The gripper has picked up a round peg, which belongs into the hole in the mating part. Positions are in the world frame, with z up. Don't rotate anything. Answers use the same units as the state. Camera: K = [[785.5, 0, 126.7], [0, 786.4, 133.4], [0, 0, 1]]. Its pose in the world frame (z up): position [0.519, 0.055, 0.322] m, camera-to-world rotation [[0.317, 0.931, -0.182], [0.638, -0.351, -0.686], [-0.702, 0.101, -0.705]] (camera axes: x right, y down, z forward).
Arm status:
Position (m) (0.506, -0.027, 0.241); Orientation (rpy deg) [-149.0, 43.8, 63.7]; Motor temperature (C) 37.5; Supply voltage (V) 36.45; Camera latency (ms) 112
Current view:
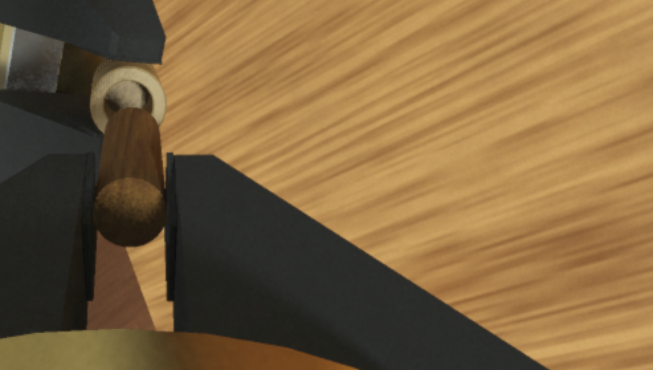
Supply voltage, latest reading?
36.45 V

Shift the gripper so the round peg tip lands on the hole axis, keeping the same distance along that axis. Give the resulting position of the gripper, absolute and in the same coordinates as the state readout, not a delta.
(0.506, -0.027, 0.241)

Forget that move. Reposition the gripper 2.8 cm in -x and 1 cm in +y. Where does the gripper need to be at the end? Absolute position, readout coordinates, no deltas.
(0.478, -0.017, 0.241)
